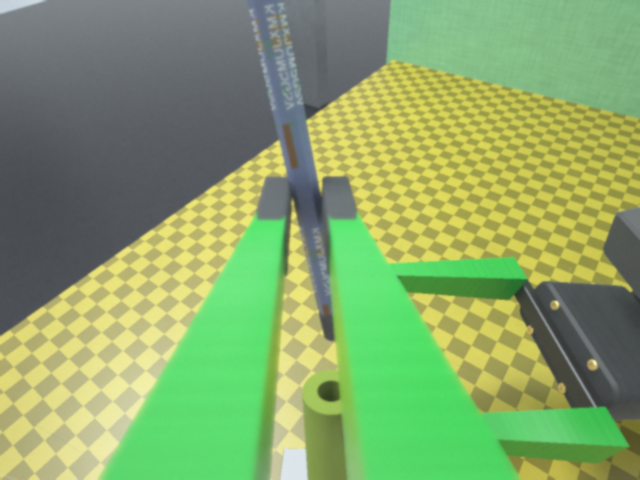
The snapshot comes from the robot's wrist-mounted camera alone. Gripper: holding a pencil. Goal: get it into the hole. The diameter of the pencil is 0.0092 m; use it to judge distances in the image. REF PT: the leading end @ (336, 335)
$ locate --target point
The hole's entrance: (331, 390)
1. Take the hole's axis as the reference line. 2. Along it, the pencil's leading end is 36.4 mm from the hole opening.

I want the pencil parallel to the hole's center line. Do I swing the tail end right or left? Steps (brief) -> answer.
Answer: Leading end at (336, 335)
50 mm back along its center line: (310, 215)
If it were straight, that would be at (334, 212)
The difference has a component of 24.1 px left
At about 3.1 px/mm, that's 24.1 / 3.1 = 7.8 mm
Its tail end leans asin(7.8 / 50) = 9° that way, so its leading end points right
Final answer: Right
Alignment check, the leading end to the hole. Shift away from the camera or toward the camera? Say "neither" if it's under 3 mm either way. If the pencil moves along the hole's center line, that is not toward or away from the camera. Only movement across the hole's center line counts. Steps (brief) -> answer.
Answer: Leading end at (336, 335), hole at (331, 390)
Gap along the axis ≈ 36.4 mm
Pushed straight in, it lands at (336, 405)
Its miss has a component of 14.1 px toward the camera
Scale that way ≈ 1.86 px/mm
Offset = 14.1 / 1.86 = 7.6 mm
Final answer: Away
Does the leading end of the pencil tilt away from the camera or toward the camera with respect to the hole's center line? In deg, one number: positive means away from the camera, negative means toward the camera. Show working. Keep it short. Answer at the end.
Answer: If it were straight, the pencil would be seen about 51° from end-on
It's seen about 50° from end-on
Its tail end leans 51 - 50 = 1° toward the camera, so its leading end points away from the camera
Final answer: 1
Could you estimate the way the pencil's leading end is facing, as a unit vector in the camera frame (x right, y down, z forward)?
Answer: [0.18, 0.88, 0.45]
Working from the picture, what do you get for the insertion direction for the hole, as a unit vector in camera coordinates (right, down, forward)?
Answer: [0.03, 0.89, 0.45]
